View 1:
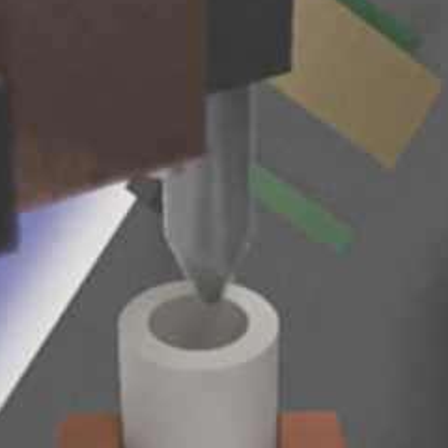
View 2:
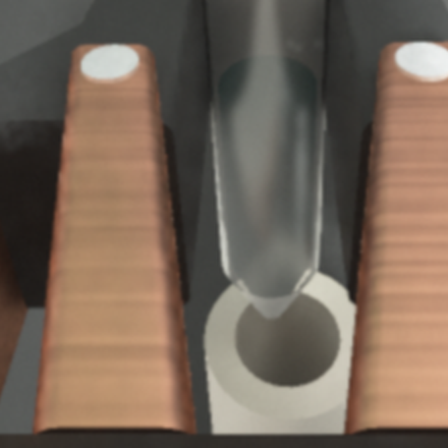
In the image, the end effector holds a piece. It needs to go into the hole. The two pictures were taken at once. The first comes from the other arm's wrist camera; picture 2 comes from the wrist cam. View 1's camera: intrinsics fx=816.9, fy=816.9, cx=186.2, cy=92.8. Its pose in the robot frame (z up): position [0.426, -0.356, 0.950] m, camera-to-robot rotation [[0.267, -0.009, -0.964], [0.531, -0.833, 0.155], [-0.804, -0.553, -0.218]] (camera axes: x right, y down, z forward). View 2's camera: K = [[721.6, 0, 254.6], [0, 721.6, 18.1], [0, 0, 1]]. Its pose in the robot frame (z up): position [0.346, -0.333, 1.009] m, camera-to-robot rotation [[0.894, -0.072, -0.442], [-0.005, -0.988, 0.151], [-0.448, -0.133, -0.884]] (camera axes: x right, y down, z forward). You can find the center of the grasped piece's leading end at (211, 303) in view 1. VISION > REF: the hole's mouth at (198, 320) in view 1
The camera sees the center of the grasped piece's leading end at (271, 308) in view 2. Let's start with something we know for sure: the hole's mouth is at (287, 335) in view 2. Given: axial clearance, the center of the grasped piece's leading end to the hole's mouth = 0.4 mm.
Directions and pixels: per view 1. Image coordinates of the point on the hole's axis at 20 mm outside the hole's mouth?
(197, 210)

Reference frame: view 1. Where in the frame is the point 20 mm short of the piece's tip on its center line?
(209, 196)

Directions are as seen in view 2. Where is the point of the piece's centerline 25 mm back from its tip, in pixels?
(269, 204)

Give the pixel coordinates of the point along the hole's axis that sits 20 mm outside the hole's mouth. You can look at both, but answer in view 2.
(288, 253)

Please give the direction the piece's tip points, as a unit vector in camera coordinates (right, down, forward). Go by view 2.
[0.02, 0.83, 0.55]

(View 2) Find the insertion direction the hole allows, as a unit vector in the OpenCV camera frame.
[0.02, 0.84, 0.55]

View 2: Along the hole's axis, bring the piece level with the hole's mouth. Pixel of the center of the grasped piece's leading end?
(271, 310)

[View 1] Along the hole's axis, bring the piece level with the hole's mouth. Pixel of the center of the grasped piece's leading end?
(211, 305)

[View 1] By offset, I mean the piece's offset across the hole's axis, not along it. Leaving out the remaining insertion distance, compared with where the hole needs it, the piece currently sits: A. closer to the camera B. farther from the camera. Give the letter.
B

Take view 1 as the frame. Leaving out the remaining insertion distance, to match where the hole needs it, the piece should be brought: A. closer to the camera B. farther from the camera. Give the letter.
A

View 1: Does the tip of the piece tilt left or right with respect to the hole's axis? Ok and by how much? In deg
1° right

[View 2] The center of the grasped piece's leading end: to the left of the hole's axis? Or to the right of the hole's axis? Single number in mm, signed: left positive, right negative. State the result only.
2.6

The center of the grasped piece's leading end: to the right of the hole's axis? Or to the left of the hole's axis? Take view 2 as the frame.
left
